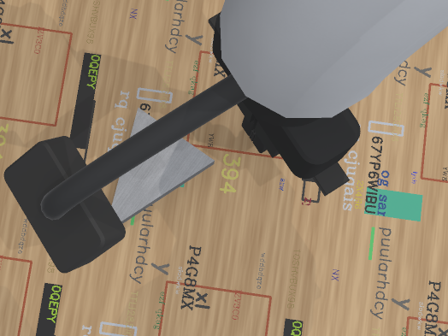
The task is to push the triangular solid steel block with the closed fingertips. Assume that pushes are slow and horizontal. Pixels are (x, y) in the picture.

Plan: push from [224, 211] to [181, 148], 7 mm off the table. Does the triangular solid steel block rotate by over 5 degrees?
Yes.
